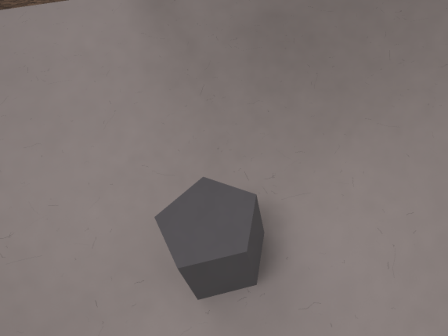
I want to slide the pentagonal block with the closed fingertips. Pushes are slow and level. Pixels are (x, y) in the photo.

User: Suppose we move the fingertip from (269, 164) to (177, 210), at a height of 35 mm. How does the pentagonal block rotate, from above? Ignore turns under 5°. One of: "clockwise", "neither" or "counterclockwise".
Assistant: counterclockwise

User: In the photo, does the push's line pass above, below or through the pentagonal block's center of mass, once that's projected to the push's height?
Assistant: Above it
